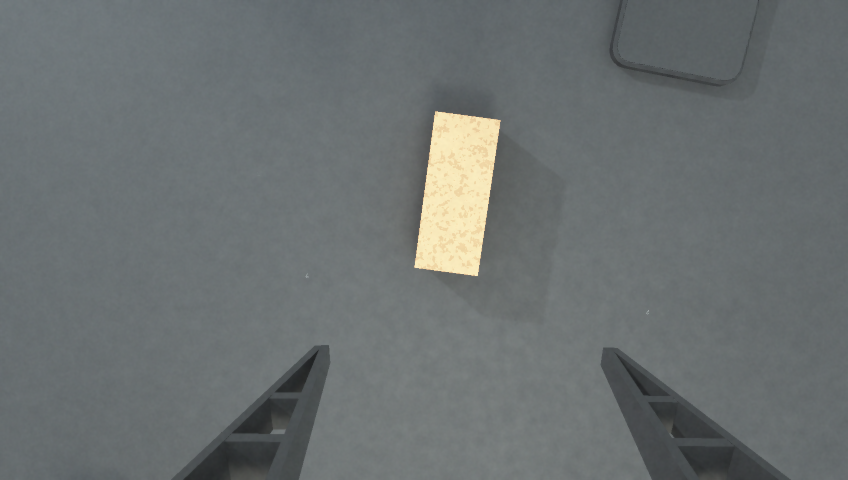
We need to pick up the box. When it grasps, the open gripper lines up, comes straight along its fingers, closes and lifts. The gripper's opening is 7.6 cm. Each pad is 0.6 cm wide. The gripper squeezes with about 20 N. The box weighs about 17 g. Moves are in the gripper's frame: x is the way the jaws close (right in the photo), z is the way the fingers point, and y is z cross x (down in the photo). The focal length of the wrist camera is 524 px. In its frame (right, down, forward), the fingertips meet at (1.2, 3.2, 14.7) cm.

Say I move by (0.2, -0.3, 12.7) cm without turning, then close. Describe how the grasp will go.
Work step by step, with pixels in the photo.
Open fingertips: (379, 204) and (530, 205)
Their height above the table: 2.9 cm
Way in: clear.
Between the pads: nothing. They close 0.2 cm short of it.
Answer: The fingers miss it, and close on air.

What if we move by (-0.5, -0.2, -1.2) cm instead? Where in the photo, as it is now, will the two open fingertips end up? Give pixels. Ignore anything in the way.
(301, 372) and (597, 374)

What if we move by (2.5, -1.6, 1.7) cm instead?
(421, 275) and (677, 277)

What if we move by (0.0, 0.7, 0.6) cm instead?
(334, 364) and (592, 367)
